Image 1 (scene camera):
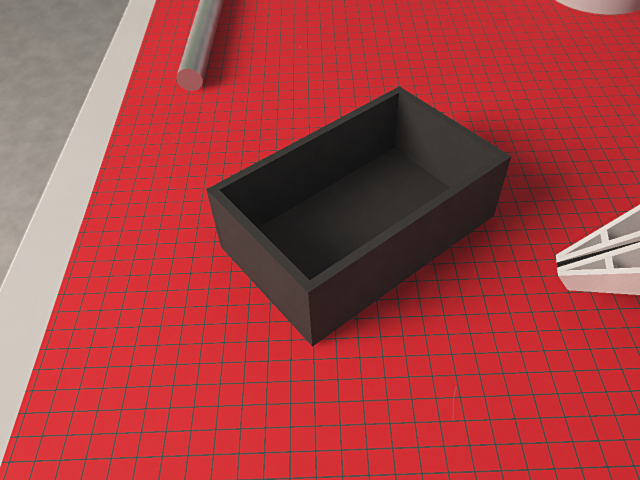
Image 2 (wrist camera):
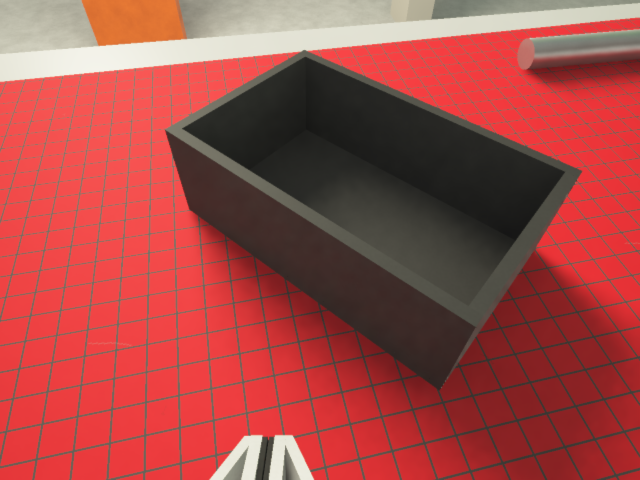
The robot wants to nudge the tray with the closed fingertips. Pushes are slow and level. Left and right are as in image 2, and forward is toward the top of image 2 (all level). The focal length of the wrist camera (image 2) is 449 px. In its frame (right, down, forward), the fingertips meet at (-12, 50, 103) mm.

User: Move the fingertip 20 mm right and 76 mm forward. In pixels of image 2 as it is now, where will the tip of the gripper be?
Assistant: (345, 214)

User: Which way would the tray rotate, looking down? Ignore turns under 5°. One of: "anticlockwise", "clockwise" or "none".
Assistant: none

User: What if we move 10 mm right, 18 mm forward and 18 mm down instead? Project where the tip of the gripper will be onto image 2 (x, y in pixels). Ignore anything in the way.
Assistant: (312, 404)
